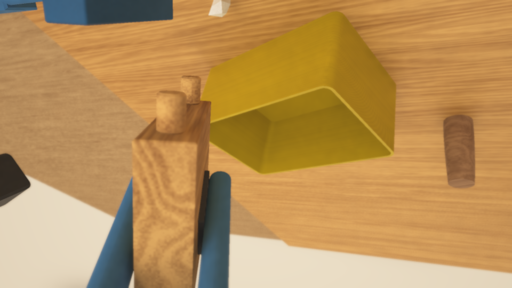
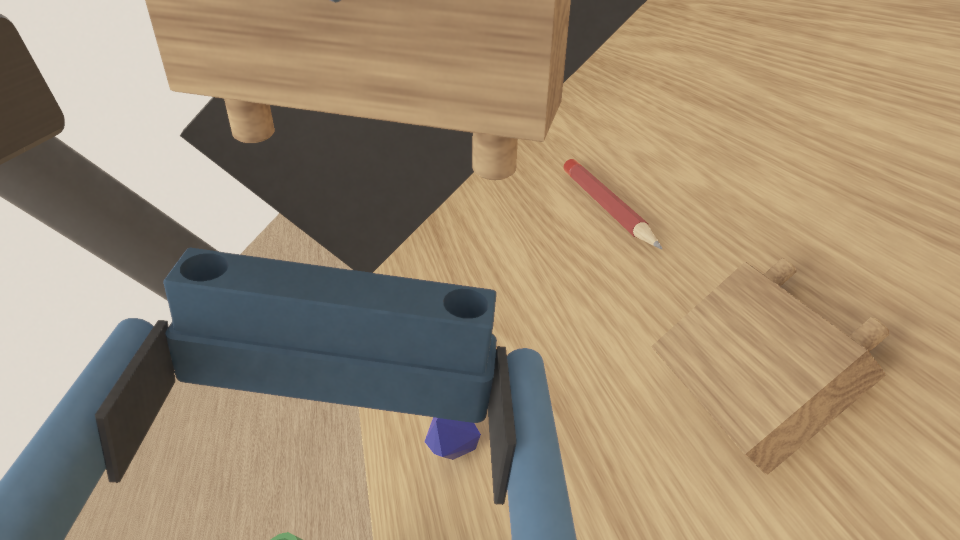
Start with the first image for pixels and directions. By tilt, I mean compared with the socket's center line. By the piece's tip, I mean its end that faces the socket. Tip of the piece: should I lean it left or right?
Left.

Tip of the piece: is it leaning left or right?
Right.

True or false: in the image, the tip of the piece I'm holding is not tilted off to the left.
True

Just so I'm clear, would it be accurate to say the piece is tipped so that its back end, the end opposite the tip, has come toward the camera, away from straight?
Yes

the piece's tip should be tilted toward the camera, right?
yes

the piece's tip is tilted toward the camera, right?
no

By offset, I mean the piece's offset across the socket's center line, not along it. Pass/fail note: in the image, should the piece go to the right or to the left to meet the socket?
To the left

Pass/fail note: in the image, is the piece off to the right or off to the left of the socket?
Off to the right
